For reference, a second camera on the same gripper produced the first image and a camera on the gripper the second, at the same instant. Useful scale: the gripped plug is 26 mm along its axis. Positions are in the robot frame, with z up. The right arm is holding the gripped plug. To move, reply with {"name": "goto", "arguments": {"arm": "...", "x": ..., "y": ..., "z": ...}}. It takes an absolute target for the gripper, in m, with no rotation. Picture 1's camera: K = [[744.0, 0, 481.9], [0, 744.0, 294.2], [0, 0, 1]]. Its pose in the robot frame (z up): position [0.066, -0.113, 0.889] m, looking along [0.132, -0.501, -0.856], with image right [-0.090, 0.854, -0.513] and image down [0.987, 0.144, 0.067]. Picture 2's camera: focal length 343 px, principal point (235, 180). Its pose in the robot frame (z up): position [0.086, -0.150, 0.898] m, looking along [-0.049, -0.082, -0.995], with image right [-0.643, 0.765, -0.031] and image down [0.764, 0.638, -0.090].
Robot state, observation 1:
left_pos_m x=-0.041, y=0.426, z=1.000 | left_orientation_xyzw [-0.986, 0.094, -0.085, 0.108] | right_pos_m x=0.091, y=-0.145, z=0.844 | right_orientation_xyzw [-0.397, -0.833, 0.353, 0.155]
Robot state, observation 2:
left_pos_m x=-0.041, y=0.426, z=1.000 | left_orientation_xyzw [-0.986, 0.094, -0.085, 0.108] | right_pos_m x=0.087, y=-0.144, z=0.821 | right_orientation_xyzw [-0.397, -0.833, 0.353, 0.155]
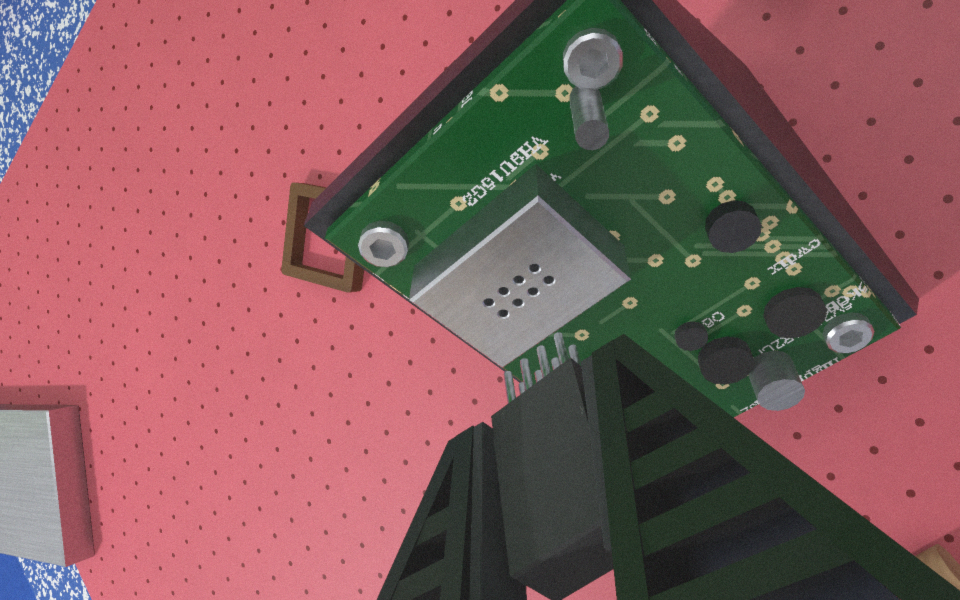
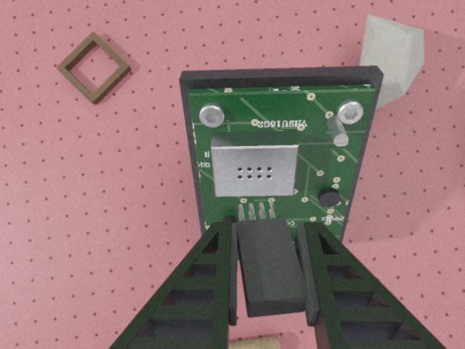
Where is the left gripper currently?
x=-0.041, y=0.426, z=1.000
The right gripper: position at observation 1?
x=0.091, y=-0.145, z=0.844
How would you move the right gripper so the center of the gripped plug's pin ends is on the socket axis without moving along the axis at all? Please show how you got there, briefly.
Now at x=0.087, y=-0.144, z=0.821
Move by x=-0.002, y=-0.002, z=0.002
x: 0.087 - 0.002 = 0.085
y: -0.144 - 0.002 = -0.146
z: 0.821 + 0.002 = 0.823
Answer: {"name": "goto", "arguments": {"arm": "right", "x": 0.085, "y": -0.146, "z": 0.823}}
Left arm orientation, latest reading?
[-0.986, 0.094, -0.085, 0.108]
